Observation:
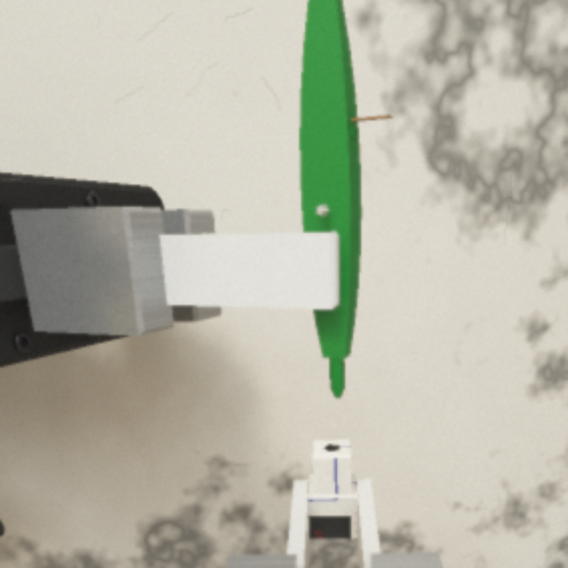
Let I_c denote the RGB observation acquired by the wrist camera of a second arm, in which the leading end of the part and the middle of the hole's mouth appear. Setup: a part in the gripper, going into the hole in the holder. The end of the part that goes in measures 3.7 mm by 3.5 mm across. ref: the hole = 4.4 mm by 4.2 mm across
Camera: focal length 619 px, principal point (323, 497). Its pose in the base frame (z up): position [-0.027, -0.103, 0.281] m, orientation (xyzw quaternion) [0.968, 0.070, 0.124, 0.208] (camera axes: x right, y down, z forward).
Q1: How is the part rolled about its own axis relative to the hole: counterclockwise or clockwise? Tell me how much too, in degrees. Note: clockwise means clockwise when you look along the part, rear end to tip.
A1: Unclear from this view: probably between 51.0 degrees clockwise and 10.0 degrees counterclockwise. A closer look or another angle would help.

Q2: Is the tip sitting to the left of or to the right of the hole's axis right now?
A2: Right

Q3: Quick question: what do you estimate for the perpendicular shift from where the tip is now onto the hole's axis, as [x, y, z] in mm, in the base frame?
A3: [-1.6, -0.3, -0.3]

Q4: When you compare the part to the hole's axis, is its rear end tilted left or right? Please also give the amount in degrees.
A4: Left, 1.1 degrees

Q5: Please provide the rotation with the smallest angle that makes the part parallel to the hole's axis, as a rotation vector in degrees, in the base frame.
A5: [7, 2, 0]

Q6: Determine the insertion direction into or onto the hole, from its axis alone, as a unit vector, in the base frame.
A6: [0.23, -0.97, -0.10]

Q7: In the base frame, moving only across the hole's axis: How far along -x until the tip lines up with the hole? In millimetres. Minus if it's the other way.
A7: 1.6

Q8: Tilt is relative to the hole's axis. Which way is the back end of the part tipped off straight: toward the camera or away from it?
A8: The back end is tipped away from the camera.

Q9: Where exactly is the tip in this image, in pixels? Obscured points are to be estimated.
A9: (337, 398)

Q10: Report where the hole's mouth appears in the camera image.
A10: (331, 447)

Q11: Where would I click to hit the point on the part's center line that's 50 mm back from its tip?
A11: (330, 164)

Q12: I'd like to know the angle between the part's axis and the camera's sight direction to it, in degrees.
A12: 74.1 degrees

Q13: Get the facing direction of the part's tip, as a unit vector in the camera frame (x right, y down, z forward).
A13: [0.04, 0.91, 0.42]

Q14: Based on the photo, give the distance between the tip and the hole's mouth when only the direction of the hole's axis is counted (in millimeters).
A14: 13.5 mm

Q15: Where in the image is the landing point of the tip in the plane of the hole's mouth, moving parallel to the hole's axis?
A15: (338, 447)

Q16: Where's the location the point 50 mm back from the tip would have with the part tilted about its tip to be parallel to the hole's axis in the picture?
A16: (335, 164)
